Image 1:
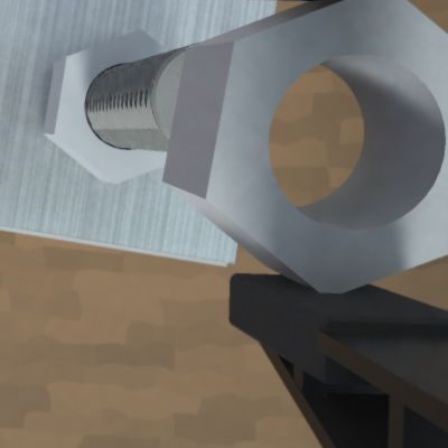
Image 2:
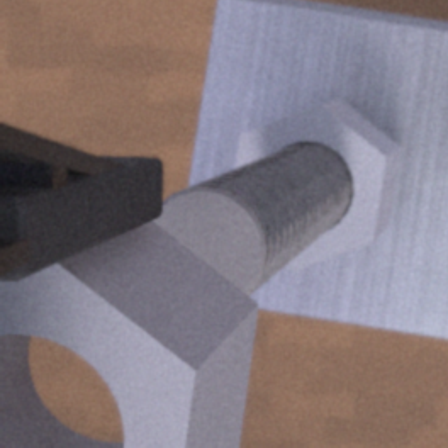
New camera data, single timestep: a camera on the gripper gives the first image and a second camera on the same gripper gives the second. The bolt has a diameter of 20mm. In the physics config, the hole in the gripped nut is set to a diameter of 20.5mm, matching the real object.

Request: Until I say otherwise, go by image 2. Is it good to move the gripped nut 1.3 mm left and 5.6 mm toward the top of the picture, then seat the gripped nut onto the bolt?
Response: Not yet. Tilt the gripped nut's back end 3.2° toward the top of the picture, pivoting on its leading end. Then make that move, and push it straight on.
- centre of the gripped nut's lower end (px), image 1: (288, 133)
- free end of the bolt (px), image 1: (209, 98)
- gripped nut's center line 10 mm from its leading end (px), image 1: (326, 138)
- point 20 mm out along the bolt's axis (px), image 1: (259, 94)
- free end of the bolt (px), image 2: (201, 251)
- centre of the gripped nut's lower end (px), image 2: (115, 358)
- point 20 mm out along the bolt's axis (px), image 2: (132, 293)
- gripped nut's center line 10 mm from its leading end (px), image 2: (63, 401)
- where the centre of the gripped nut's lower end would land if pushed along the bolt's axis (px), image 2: (210, 288)
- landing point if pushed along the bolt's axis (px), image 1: (216, 132)
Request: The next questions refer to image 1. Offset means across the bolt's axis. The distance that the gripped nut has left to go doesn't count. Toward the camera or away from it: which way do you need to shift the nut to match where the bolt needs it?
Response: Toward
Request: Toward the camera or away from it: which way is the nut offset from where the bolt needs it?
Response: Away
